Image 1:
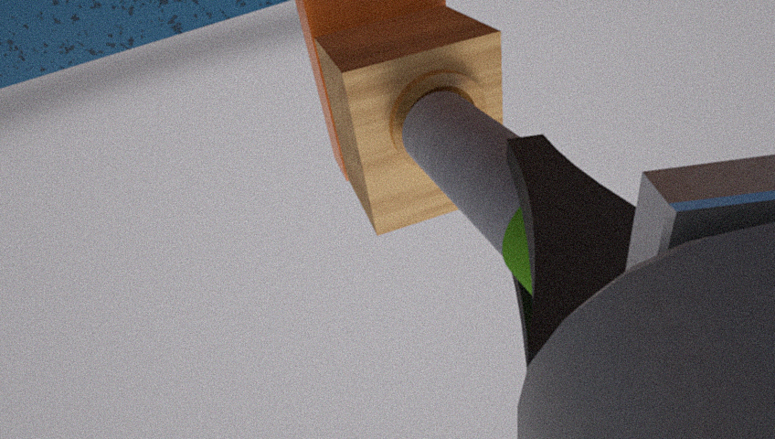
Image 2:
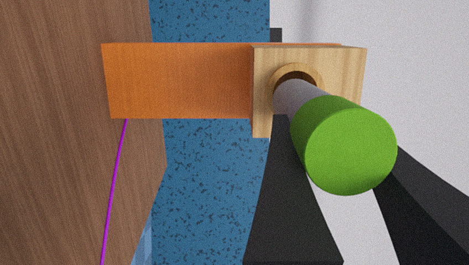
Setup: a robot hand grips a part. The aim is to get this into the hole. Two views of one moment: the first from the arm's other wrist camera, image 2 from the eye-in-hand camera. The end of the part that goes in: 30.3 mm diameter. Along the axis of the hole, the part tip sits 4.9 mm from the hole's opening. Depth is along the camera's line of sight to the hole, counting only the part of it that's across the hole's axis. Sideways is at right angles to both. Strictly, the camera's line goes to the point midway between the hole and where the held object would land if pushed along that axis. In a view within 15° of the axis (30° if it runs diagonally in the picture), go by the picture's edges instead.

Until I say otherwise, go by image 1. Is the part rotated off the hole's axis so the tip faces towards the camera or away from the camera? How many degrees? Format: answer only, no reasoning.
Towards, 1°
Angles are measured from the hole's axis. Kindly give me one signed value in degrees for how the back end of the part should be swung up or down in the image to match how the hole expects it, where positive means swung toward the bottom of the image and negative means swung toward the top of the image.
+2°
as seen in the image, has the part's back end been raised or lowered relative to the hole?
it's been raised.
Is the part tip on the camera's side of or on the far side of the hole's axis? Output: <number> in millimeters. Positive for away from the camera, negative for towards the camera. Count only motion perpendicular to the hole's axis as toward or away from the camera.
-3.8
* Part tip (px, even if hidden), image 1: [435, 127]
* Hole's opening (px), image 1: [441, 123]
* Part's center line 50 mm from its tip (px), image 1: [501, 184]
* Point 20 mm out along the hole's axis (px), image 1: [462, 143]
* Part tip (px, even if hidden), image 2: [293, 100]
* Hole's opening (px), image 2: [295, 93]
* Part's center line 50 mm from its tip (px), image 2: [311, 117]
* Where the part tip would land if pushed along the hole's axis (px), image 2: [292, 99]
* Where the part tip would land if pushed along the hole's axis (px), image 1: [431, 122]
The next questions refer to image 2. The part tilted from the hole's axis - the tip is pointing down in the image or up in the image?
Down
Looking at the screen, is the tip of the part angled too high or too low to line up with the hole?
Too low
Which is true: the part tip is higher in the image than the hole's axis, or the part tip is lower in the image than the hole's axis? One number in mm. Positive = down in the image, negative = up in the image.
4.2
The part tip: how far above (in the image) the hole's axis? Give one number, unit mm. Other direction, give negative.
-4.2
